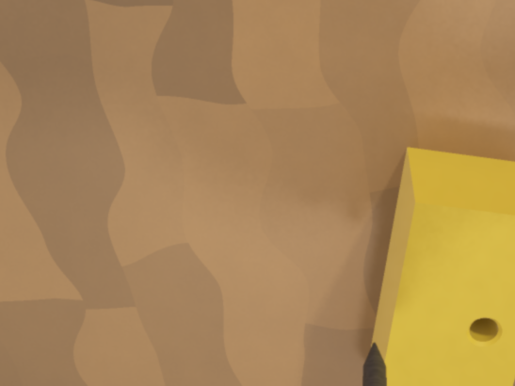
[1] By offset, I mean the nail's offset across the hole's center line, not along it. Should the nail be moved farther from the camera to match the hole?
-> Yes
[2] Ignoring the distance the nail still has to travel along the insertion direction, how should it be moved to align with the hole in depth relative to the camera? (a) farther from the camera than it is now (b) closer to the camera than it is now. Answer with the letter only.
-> a
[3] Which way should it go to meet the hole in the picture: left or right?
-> Right
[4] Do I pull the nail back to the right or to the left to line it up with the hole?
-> right
